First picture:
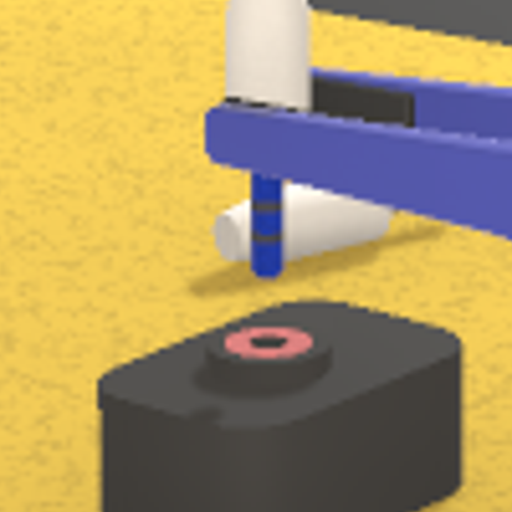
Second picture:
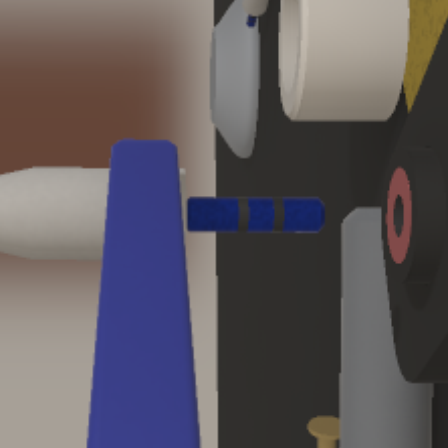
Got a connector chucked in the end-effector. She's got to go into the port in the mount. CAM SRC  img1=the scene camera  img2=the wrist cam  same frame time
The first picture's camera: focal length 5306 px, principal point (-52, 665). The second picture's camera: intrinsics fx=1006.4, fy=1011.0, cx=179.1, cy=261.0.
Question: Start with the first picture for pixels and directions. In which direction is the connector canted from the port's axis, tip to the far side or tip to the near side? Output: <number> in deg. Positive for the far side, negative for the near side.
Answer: 0

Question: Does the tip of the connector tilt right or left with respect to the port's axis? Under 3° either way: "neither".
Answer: neither
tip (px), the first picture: (267, 275)
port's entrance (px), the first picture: (268, 342)
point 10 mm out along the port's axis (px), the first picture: (267, 255)
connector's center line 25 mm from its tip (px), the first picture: (267, 52)
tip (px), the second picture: (323, 215)
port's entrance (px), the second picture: (398, 215)
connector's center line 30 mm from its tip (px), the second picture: (22, 213)
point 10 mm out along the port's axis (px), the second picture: (300, 215)
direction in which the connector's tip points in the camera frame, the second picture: [1.00, 0.00, 0.05]
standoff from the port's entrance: 7.7 mm
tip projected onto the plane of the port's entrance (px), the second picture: (398, 215)
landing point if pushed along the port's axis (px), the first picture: (268, 342)
